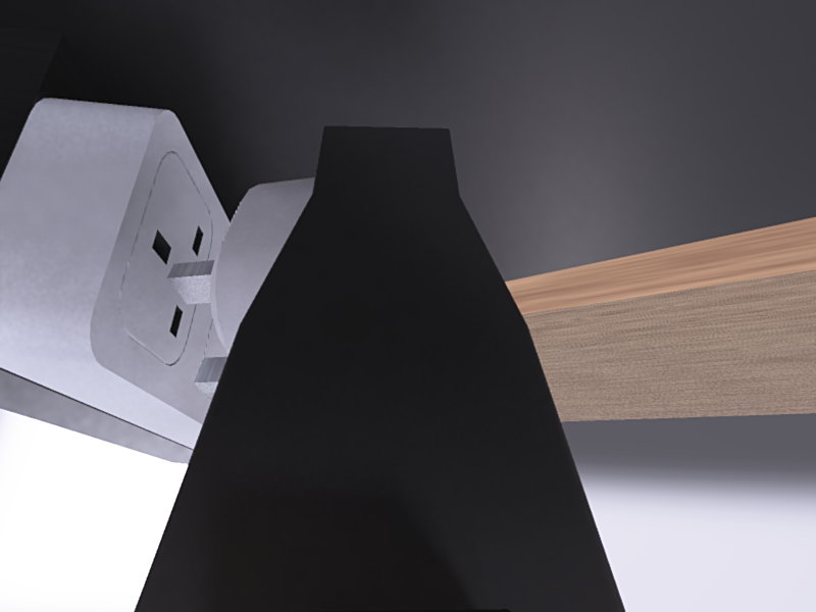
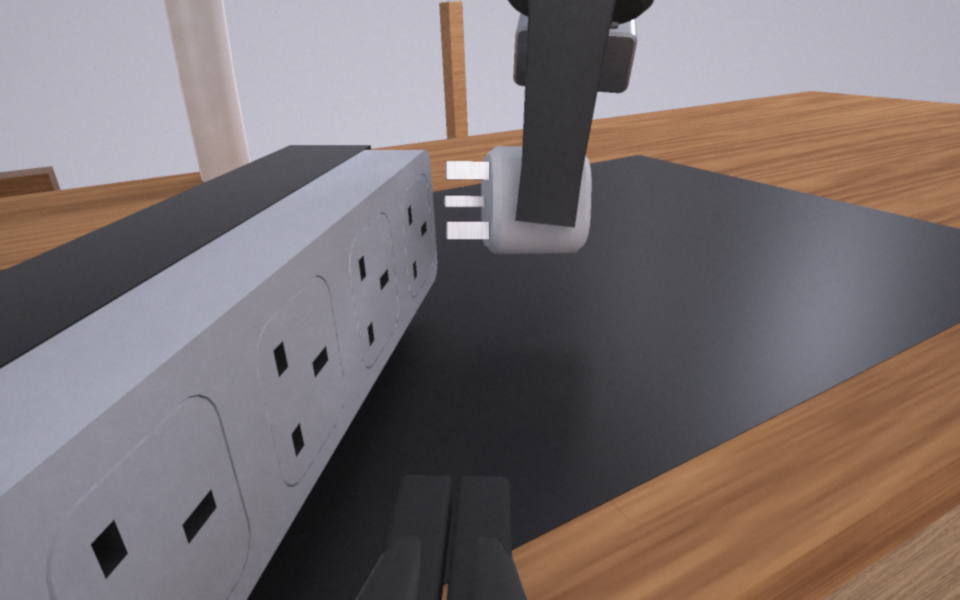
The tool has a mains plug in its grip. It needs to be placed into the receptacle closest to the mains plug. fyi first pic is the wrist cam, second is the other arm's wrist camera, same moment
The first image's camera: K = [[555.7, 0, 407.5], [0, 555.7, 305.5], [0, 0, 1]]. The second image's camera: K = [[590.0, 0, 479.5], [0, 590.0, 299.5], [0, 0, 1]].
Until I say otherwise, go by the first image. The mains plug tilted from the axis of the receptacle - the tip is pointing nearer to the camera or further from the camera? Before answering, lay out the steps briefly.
If it were straight, the mains plug would be seen about 69° from end-on
It's seen about 57° from end-on
Its rear end leans 69 - 57 = 12° nearer to the camera, so its tip points further from the camera
Answer: further
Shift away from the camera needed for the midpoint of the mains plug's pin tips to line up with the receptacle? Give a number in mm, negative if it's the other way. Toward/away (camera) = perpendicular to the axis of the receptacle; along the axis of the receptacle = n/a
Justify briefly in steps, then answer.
The first image: tip at [196, 307], receptacle at [174, 262]
The second image: tip at [444, 201], receptacle at [419, 235]
Let g be the gap along the axis, d the offset away from the first image's camera, and s the offset downward in the first image
s ≈ 9.4 mm
In the first image it looks 5.2 mm out along the axis: 0.92 g + 0.39 d - 0.01 s = 5.2
In the second image it looks -13.4 mm across the axis (down is positive): 0.67 d - 0.75 s = -13.4
Solving: g = 9.8 mm, d = -9.5 mm
Answer: 9.5
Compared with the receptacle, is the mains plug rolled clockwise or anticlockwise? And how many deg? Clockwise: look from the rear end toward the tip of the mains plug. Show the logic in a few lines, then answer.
Across its tip, its midline runs from [172, 362] to [216, 260]
Matched to the receptacle, that would run from [184, 371] to [207, 249]
So it's rolled about 17° clockwise
Answer: clockwise, 17°
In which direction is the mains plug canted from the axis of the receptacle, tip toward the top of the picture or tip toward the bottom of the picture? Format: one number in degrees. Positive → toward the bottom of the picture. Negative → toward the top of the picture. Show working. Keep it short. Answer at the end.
Tip at [196, 307]
10 mm back along its center line: [238, 304]
If it were straight, that would be at [243, 312]
The difference has a component of 7.6 px toward the top of the picture
At about 4.7 px/mm, that's 7.6 / 4.7 = 1.6 mm
Its rear end leans asin(1.6 / 10) = 9° that way, so its tip points toward the bottom of the picture
Answer: 9
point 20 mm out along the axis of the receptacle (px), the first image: [259, 271]
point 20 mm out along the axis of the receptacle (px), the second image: [469, 236]
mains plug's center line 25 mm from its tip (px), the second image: [508, 201]
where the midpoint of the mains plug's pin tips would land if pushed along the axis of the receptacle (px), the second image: [420, 200]
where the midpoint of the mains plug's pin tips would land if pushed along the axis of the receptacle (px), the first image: [150, 303]
